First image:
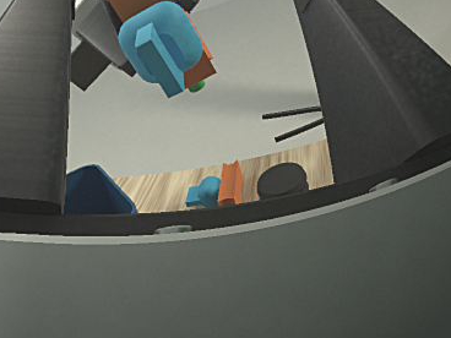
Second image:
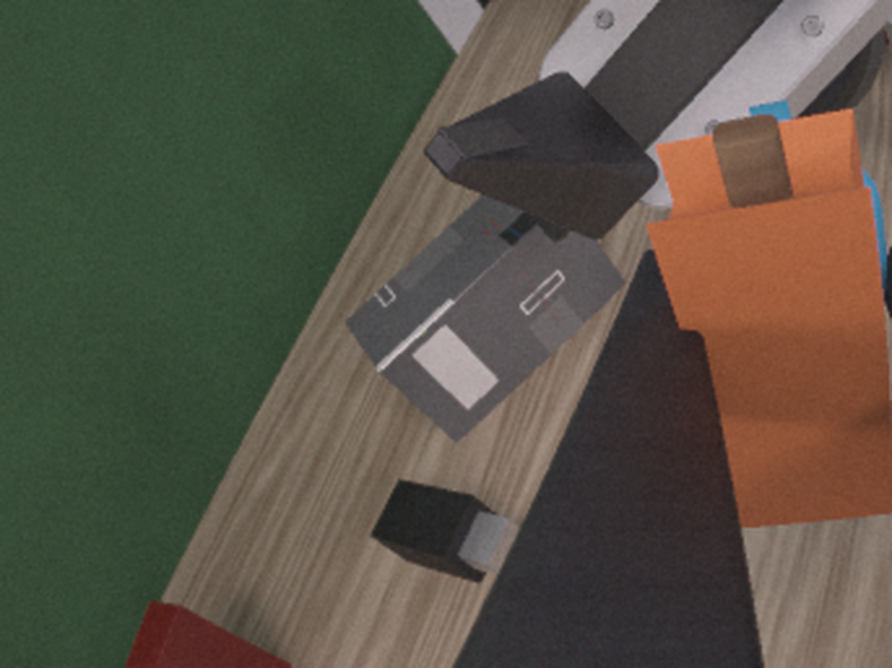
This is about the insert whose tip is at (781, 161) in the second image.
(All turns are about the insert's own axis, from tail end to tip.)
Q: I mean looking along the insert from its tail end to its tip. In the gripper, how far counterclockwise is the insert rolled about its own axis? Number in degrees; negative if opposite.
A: 19
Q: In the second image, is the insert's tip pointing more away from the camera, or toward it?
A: Away
